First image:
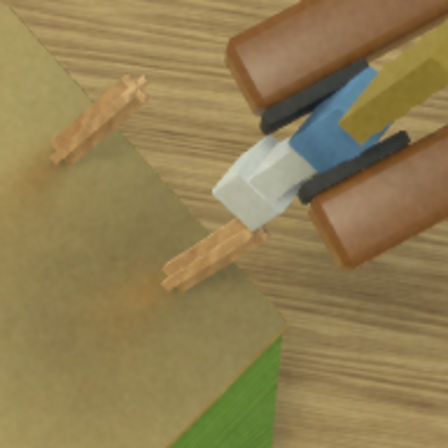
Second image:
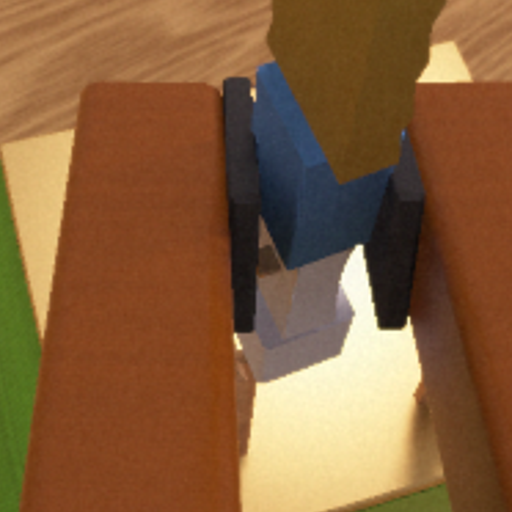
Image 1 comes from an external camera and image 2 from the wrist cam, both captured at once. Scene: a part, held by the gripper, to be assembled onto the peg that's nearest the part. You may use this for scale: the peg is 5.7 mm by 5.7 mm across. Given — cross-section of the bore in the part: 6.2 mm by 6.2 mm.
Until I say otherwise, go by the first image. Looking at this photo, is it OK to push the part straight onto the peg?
No. Twist the part 5.8 degrees clockwise, as seen from its tail end. Move the part 3.7 mm to the right and 3.9 mm toward the bottom of the picture. Then guide it straight on.
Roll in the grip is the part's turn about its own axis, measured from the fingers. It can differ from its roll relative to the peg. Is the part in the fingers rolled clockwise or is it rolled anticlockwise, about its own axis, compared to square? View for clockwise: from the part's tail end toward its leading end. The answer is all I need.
anticlockwise
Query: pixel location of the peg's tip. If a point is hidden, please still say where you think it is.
(258, 224)
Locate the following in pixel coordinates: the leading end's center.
(248, 192)
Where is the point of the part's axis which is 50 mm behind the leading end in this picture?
(386, 94)
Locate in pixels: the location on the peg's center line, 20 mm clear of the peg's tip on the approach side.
(309, 192)
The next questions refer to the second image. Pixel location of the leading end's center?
(283, 331)
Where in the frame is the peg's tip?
(232, 356)
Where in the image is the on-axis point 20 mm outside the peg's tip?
(238, 279)
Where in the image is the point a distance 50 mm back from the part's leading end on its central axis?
(336, 66)
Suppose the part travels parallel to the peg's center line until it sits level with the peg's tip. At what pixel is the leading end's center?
(281, 346)
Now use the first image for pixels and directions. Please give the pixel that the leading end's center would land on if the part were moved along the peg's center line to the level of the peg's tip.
(238, 199)
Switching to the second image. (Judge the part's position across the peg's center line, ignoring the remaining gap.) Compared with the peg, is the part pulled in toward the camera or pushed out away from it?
Pushed out
